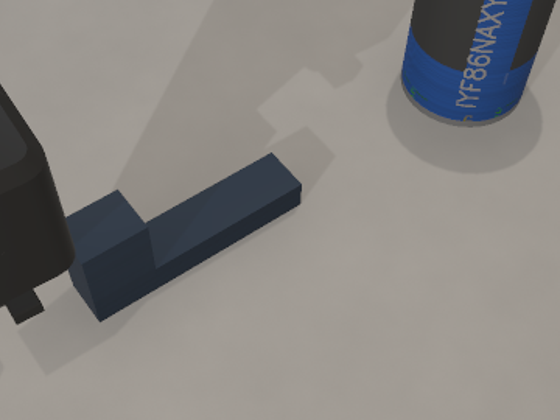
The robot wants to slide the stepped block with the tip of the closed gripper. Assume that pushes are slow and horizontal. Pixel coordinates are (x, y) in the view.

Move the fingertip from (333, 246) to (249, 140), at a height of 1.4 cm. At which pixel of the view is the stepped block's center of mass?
(160, 238)

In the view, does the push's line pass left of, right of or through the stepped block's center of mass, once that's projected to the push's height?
Right of it

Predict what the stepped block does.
It slides, and turns counterclockwise by about 30° (seen from above).
